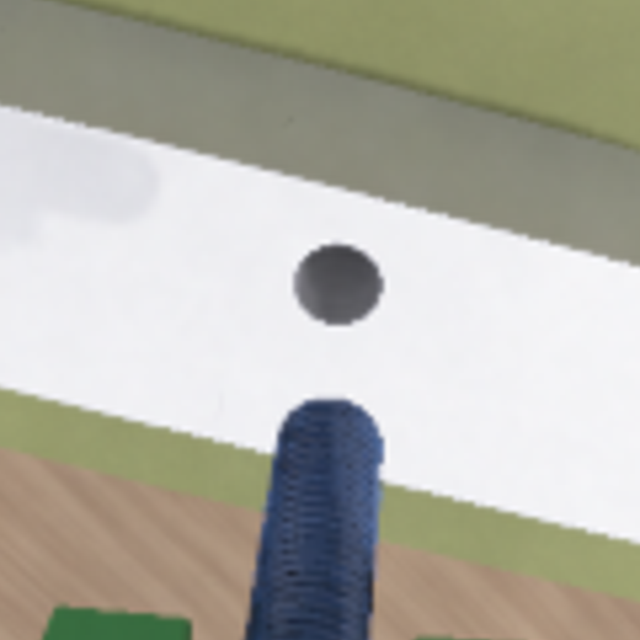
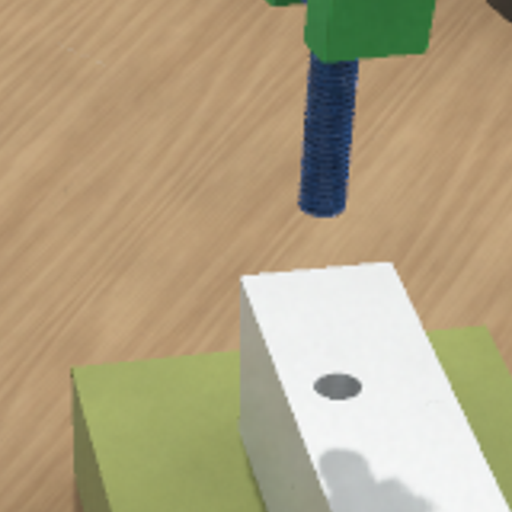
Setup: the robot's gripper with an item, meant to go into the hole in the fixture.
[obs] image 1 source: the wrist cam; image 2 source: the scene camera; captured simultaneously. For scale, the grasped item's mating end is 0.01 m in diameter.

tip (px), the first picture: (330, 439)
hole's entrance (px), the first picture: (338, 285)
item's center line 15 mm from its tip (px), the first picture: (319, 532)
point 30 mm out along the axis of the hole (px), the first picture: (329, 409)
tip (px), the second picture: (321, 206)
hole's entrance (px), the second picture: (337, 386)
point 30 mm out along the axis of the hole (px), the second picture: (341, 264)
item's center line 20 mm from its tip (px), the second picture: (329, 119)
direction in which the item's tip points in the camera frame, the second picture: [-0.09, 0.81, 0.58]
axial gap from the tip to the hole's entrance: 4.4 cm
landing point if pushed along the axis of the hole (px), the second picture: (316, 390)
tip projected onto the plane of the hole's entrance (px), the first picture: (343, 247)

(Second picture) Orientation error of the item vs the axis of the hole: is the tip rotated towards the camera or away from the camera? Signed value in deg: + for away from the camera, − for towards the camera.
0

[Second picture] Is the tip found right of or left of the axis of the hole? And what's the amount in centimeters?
0.4 cm left

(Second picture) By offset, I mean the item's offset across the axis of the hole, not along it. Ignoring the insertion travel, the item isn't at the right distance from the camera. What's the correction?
Move it farther from the camera.

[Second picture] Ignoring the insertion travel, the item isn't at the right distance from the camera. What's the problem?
It's too close to the camera.

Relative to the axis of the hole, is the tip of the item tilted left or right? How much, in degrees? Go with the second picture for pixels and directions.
3° left

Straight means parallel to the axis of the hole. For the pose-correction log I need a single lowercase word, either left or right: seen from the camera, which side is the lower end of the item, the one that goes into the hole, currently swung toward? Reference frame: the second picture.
left

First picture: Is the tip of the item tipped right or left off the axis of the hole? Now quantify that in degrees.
1° right

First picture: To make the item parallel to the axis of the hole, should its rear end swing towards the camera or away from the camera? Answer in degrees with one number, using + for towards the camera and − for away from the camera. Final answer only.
3

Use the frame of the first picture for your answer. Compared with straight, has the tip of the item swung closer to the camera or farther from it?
closer
